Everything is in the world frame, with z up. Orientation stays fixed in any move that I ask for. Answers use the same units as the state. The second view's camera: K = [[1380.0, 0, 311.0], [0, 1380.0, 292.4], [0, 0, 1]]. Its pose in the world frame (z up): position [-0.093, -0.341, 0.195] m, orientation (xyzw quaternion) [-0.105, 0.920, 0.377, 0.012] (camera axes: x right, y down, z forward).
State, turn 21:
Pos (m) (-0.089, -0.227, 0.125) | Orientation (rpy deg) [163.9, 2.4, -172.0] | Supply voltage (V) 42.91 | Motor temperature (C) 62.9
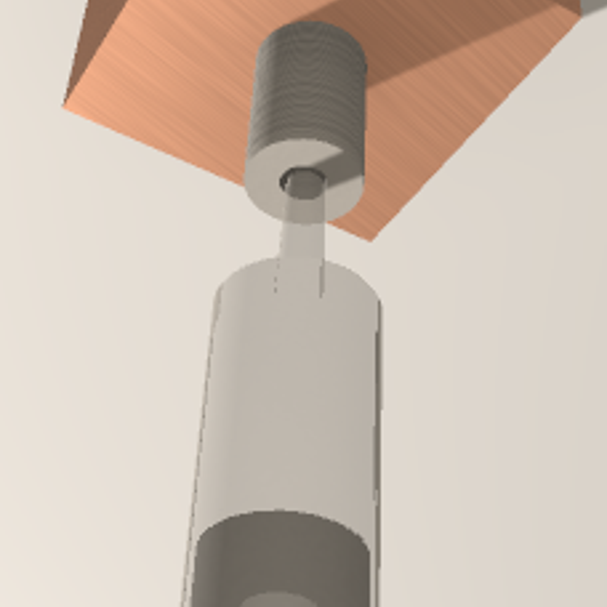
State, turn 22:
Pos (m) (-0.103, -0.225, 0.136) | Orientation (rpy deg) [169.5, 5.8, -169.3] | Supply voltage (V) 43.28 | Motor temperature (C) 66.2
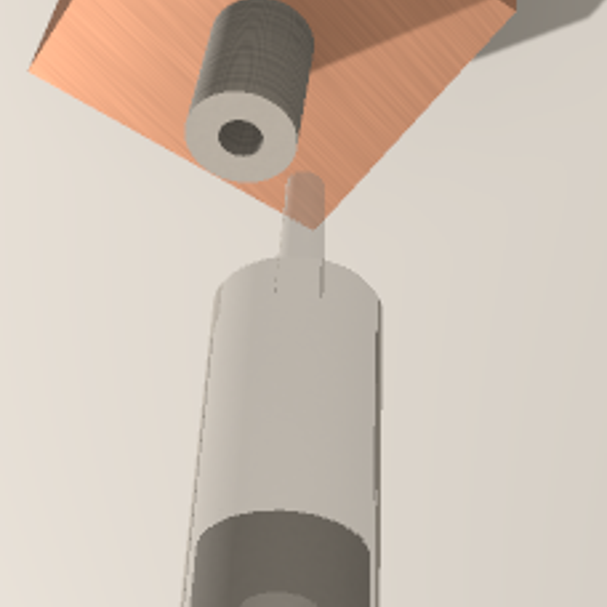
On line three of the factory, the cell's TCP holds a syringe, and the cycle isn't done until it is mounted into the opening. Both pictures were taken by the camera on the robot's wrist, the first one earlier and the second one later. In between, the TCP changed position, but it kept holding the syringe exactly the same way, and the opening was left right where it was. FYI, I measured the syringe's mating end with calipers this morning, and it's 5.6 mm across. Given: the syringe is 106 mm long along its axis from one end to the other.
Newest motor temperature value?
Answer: 66.2 C
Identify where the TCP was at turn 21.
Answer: (-0.089, -0.227, 0.125)
